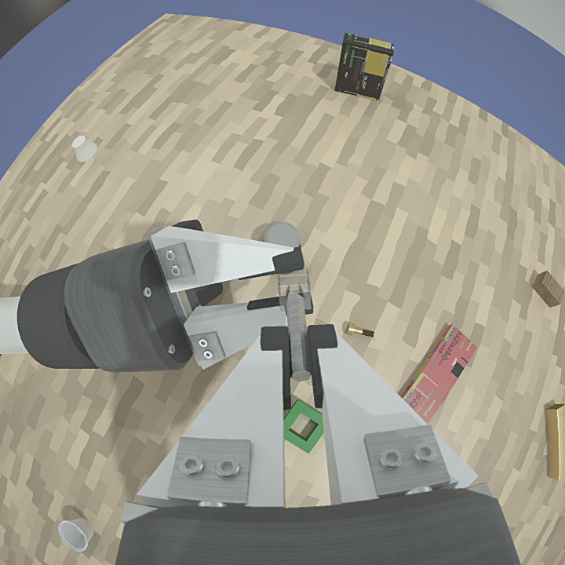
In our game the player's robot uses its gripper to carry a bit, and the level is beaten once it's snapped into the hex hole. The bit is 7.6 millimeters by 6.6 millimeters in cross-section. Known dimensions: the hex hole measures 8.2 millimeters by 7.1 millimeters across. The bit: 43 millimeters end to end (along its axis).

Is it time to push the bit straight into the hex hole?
No. Swing the bit's tail end 9.1 degrees toward the camera, pivoting on its tip. Roll it 16.6 degrees clockwise, as seen from its tail end. Shift the bit 2.9 mm away from the camera. Then slide it straight in.
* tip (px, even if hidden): (294, 299)
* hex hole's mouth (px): (294, 298)
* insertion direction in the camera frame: [0.00, -0.40, 0.91]
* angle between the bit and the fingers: 3.3 degrees
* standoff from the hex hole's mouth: 7.0 mm
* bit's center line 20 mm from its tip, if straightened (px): (296, 323)
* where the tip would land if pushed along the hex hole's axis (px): (294, 292)
